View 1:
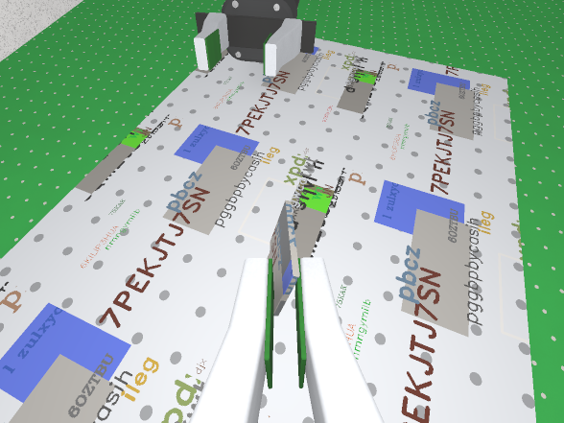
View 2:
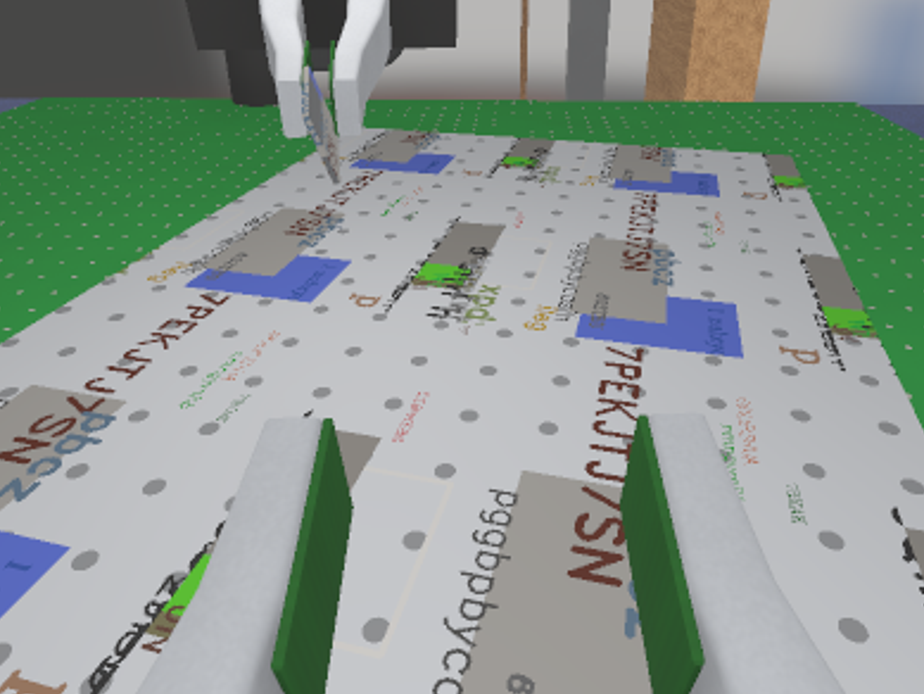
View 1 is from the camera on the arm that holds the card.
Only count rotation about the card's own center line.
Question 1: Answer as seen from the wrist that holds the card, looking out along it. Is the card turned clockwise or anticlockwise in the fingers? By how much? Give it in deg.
Clockwise, 16 degrees
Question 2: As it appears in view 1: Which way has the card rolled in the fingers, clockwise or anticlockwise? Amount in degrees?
Clockwise, 16 degrees
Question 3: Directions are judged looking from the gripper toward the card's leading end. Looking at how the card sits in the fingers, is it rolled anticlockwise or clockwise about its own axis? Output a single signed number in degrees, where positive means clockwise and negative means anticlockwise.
16
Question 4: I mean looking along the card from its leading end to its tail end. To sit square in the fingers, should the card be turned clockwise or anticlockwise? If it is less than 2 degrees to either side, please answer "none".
Clockwise
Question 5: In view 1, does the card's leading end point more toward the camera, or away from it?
Away
